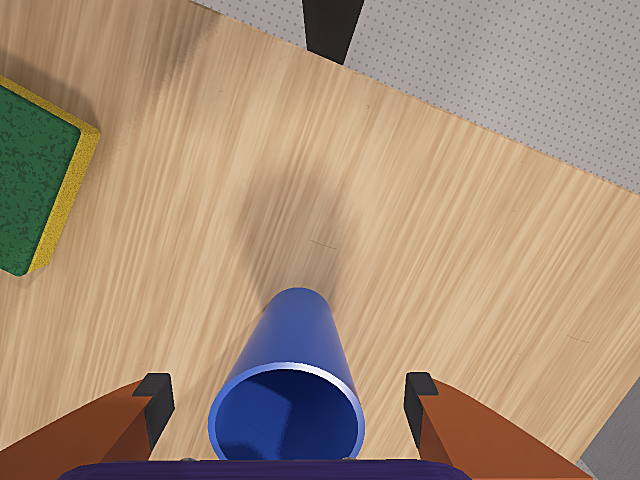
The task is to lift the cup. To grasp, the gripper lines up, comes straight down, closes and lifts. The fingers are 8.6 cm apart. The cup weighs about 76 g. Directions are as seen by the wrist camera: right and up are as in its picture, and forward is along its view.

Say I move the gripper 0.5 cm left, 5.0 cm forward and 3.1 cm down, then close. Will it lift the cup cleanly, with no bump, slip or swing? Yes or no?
Yes

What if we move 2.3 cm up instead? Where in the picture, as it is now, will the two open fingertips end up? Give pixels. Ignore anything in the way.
(173, 329) and (404, 329)

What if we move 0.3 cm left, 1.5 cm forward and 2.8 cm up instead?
(182, 307) and (388, 306)

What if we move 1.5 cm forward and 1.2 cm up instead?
(189, 346) and (395, 346)

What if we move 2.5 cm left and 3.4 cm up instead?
(105, 300) and (337, 300)

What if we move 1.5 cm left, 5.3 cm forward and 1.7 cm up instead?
(188, 314) and (351, 314)

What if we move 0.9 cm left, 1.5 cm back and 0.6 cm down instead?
(124, 432) and (387, 430)

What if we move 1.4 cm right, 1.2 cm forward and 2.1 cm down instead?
(220, 430) and (430, 430)

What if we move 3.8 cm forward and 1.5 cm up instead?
(206, 326) and (385, 326)
